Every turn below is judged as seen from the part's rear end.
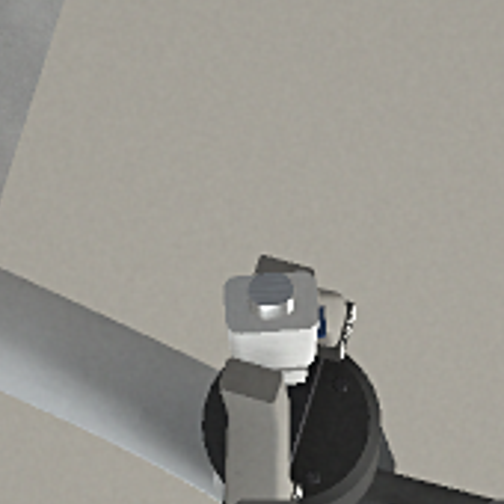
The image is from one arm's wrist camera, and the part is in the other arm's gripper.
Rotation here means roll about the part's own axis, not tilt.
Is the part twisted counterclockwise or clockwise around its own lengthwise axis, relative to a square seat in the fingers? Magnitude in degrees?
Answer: Clockwise, 22 degrees
